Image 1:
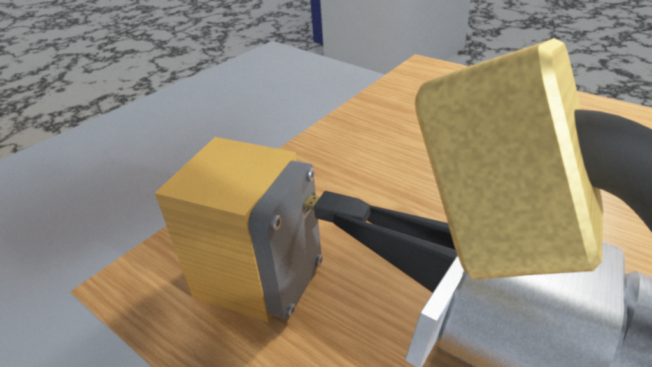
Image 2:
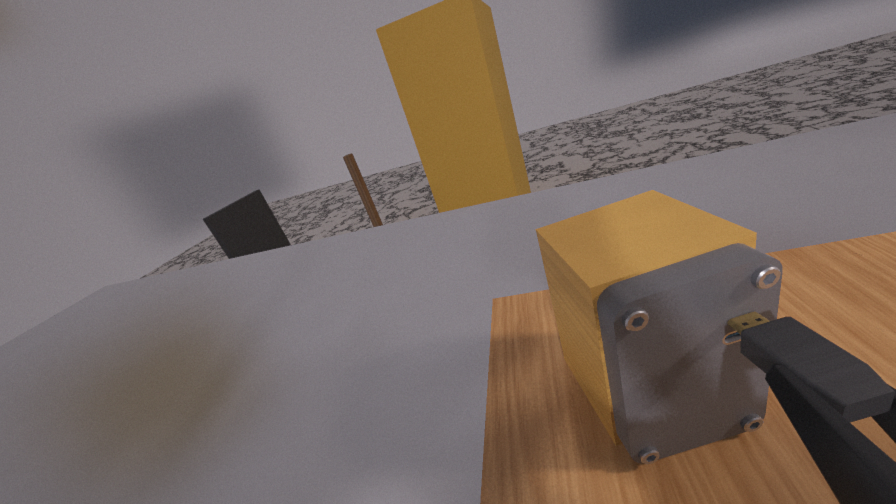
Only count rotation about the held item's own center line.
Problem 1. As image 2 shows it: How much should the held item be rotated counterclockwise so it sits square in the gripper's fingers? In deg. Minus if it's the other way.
-18
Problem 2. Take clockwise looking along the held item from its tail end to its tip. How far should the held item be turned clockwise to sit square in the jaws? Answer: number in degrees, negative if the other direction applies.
18
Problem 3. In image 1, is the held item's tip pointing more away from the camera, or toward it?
Away
